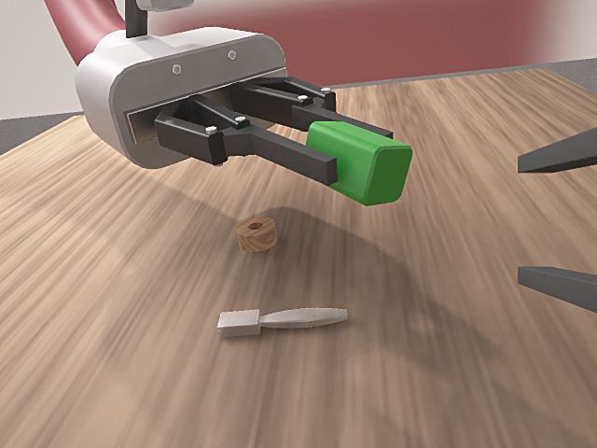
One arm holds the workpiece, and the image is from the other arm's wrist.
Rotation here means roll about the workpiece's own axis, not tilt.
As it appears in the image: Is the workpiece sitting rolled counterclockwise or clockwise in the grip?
clockwise
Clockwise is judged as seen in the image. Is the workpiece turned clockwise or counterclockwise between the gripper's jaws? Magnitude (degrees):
clockwise, 18°
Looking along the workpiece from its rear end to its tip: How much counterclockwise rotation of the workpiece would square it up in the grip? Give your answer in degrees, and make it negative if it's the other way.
-18
